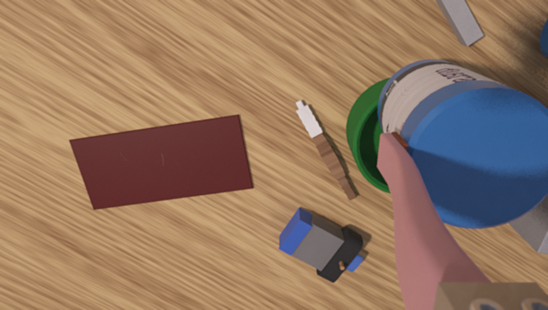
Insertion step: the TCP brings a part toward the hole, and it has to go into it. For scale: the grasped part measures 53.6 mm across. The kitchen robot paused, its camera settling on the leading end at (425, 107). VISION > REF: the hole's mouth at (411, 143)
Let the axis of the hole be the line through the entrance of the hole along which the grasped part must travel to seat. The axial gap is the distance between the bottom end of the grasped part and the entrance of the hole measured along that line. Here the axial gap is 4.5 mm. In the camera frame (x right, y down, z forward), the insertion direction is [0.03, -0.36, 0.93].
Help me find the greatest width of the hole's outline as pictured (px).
107

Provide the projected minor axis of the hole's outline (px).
94

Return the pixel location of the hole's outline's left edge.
(360, 143)

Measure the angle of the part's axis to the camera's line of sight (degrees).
18

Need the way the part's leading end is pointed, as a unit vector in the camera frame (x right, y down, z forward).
[0.13, -0.33, 0.94]

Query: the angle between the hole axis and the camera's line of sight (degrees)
25

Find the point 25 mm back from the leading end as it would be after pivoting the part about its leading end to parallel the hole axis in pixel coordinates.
(441, 119)

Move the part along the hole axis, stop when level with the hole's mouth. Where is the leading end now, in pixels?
(423, 105)

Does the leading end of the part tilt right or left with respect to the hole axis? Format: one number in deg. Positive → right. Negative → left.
6

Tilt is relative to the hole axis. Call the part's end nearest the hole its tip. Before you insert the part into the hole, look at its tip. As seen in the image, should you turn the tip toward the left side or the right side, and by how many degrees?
The left side, 6 degrees

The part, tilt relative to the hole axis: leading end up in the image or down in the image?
Down

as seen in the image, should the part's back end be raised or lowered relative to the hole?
it should be lowered.

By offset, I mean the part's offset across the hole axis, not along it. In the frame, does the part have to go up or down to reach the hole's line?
It has to go down in the frame.

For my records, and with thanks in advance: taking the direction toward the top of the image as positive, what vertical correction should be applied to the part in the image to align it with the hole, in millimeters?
-23.5 mm

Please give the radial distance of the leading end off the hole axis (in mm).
23.8
